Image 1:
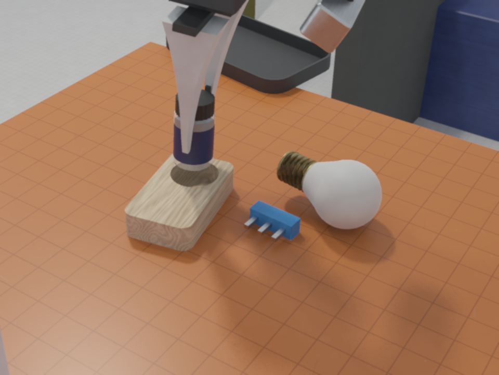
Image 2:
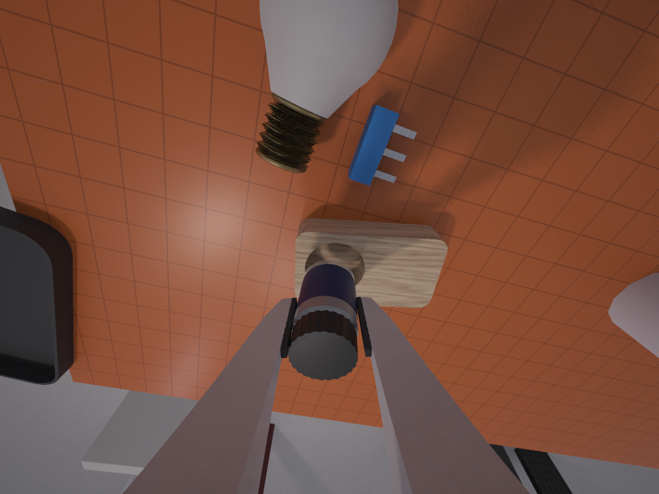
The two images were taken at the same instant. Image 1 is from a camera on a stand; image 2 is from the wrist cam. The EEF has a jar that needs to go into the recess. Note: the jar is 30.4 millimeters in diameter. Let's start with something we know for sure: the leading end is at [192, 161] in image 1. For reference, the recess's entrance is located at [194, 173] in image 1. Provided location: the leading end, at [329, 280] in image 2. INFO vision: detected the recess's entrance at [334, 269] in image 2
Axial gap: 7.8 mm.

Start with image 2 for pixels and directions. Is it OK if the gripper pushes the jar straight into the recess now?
No. Tilt the jar's back end 2.9 deg to the right and 2.1 deg away from the viewer, pivoting on its leading end. Move the jar 3.6 mm to the right and 2.4 mm toward the viewer. Then guide it straight in.
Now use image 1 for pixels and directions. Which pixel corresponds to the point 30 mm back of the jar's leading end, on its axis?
[194, 127]
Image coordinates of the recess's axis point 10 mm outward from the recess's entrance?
[194, 162]
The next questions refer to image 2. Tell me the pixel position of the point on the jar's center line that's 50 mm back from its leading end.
[323, 347]
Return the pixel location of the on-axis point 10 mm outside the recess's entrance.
[335, 278]
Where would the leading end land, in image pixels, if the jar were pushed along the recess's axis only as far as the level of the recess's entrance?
[329, 272]
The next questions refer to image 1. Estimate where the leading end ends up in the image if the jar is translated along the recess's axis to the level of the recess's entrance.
[193, 170]
